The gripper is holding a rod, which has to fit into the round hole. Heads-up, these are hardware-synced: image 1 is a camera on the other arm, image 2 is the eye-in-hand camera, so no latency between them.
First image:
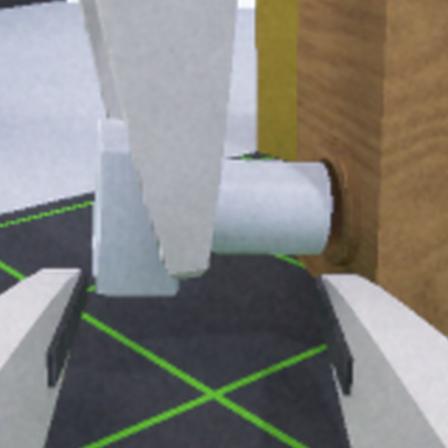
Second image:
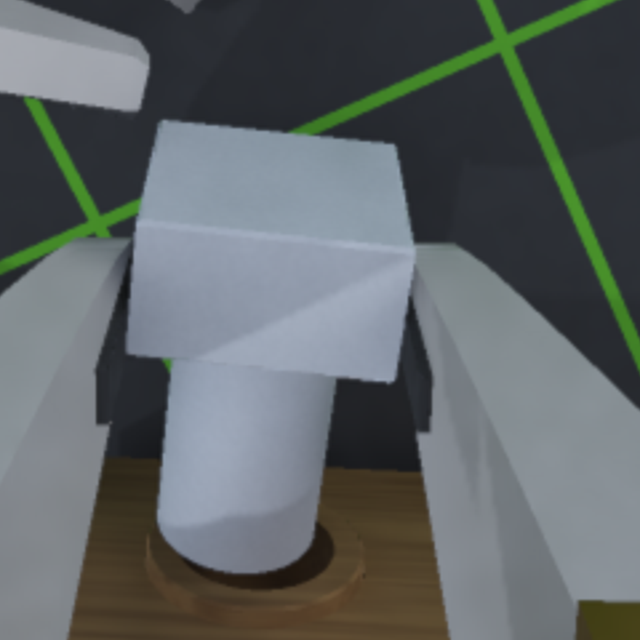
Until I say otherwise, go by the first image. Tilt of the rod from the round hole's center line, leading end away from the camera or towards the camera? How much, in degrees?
towards, 2 degrees

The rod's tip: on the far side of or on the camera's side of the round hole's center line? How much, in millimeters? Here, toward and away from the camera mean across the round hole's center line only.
camera's side, 2 mm

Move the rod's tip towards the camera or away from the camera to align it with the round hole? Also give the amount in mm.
away, 2 mm

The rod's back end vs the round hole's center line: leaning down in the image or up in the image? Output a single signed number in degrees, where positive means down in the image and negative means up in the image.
-7

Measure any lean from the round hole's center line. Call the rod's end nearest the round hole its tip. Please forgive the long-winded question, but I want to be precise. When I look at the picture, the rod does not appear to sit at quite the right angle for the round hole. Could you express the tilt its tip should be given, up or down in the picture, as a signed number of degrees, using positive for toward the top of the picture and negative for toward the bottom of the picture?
+7°
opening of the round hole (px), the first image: (327,203)
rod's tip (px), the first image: (317,209)
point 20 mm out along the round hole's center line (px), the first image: (234,211)
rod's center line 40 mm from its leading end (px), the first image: (124,203)
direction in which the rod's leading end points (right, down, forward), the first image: [0.99, 0.03, 0.11]
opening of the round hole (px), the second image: (255,543)
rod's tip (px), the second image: (235,520)
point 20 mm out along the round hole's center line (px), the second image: (262,394)
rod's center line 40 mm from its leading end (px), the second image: (271,224)
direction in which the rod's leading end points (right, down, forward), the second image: [-0.09, 0.92, 0.38]
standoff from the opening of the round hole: 3 mm
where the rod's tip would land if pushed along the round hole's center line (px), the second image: (234,541)
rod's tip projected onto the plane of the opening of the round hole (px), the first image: (331,207)
